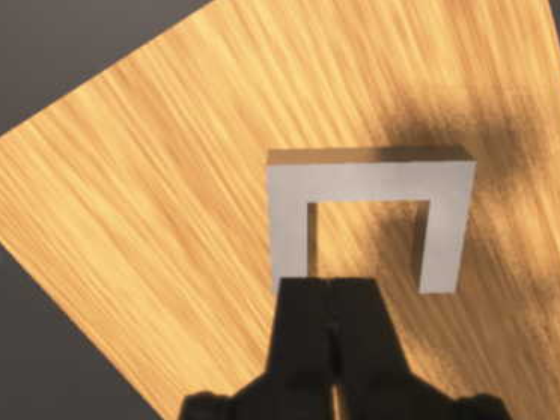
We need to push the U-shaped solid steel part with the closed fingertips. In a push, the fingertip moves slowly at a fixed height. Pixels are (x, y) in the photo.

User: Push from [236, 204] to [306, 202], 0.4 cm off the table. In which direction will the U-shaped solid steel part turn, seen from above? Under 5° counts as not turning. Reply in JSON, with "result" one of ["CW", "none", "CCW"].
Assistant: {"result": "none"}
